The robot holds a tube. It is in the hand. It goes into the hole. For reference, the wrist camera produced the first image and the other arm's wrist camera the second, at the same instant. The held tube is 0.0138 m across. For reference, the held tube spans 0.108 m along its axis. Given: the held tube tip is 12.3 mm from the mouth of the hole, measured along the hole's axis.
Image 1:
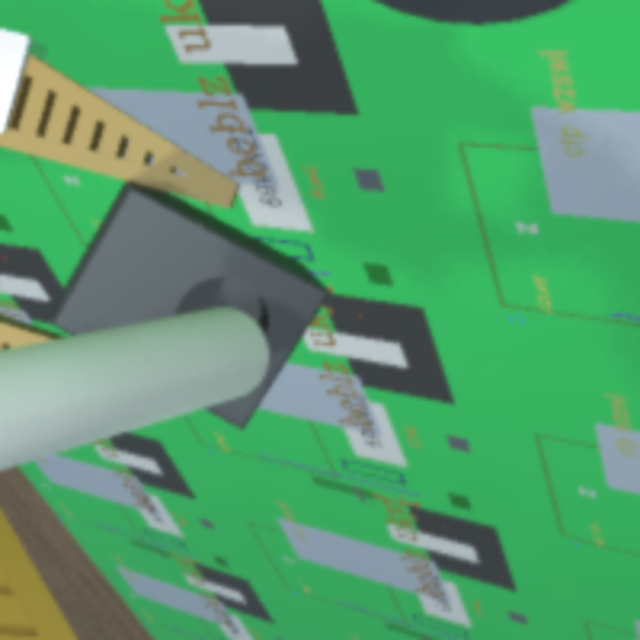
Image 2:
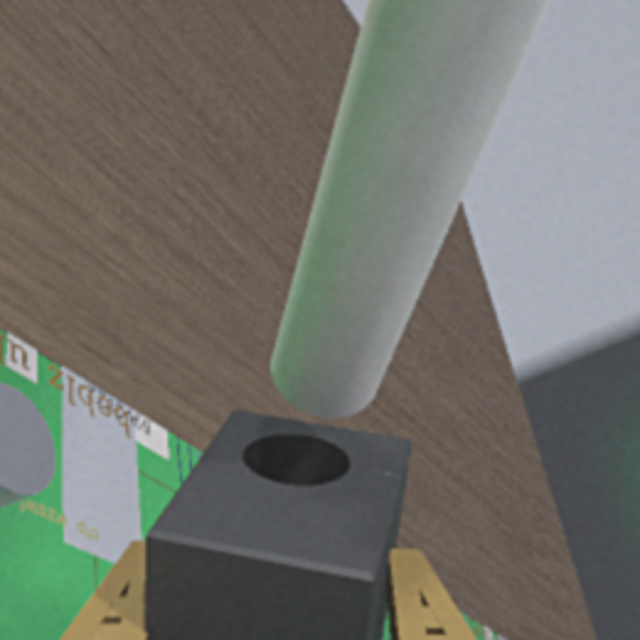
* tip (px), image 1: (224, 352)
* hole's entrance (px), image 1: (221, 321)
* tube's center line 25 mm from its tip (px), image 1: (135, 375)
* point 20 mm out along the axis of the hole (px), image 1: (230, 345)
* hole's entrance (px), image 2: (296, 458)
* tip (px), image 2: (324, 372)
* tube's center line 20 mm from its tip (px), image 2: (362, 265)
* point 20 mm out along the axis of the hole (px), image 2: (309, 314)
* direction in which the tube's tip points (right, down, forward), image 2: [-0.16, 0.53, 0.83]
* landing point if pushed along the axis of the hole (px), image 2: (316, 458)
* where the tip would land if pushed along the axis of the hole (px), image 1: (219, 337)
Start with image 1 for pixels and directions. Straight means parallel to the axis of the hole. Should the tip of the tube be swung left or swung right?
It should be swung left.
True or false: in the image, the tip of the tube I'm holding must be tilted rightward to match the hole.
False
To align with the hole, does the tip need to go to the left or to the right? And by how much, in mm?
0.2 mm right
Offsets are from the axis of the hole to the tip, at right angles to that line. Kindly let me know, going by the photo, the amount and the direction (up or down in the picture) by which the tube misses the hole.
Down, 2.6 mm
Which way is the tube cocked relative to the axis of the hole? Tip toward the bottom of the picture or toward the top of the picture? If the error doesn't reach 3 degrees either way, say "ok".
ok
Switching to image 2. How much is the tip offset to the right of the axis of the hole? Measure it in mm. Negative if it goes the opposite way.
2.6
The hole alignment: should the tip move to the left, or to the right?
left
